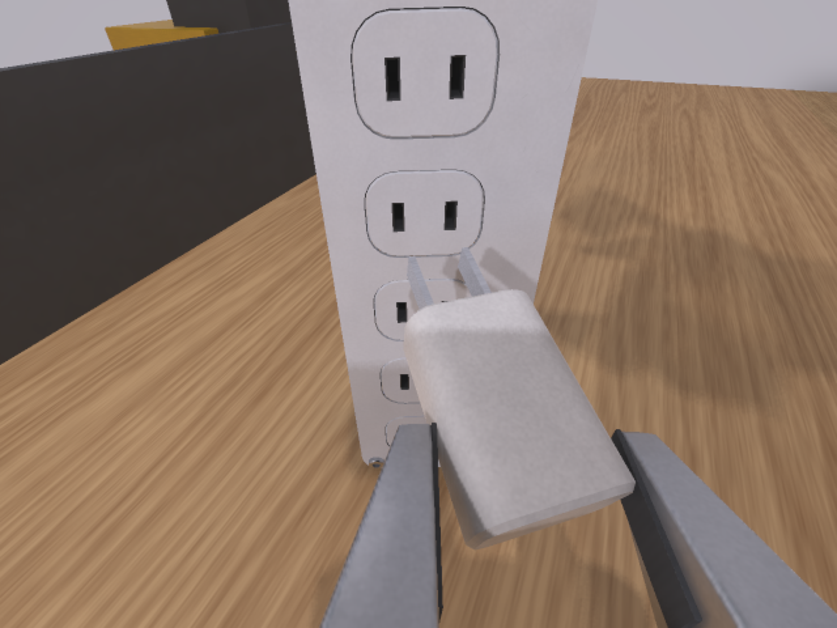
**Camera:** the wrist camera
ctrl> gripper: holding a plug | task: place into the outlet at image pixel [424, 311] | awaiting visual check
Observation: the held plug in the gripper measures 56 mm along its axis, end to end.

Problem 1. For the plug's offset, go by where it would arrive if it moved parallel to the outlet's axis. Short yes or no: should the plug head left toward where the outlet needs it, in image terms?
Yes
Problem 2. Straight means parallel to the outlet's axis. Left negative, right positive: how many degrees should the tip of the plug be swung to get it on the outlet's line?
13°
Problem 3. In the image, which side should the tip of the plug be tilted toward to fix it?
Right
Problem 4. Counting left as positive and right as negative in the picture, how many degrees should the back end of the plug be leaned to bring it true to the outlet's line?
13°
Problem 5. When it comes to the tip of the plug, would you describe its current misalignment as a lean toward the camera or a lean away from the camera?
Toward
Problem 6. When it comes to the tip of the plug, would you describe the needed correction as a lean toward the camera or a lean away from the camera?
Away
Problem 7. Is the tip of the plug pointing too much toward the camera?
Yes
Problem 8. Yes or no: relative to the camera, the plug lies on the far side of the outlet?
No
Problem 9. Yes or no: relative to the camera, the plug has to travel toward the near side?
No
